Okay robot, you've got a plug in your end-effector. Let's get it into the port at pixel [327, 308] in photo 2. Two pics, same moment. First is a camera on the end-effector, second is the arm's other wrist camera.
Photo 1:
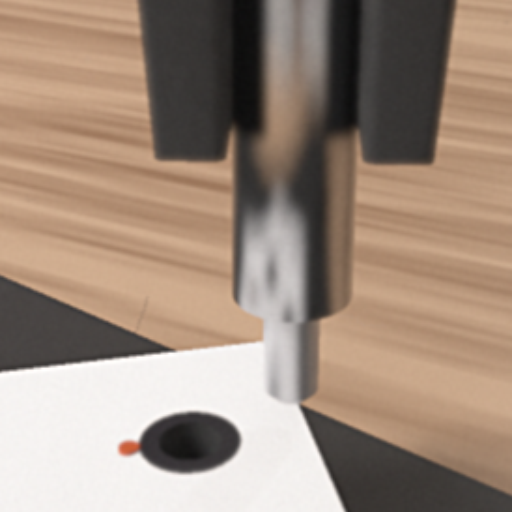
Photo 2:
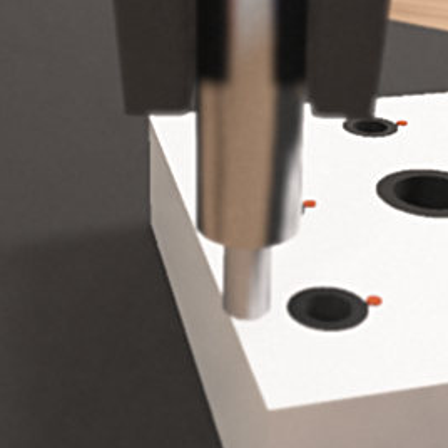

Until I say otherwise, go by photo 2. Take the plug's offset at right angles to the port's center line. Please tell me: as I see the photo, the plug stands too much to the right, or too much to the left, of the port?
Too much to the left
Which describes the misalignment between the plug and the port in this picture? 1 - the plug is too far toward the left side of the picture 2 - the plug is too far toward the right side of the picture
1
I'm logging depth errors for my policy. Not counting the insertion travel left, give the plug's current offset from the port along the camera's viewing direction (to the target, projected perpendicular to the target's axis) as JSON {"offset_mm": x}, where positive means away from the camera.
{"offset_mm": -5.2}
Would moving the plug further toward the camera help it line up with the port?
No
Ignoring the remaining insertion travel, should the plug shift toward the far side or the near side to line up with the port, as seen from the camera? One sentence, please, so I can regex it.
It should shift toward the far side.
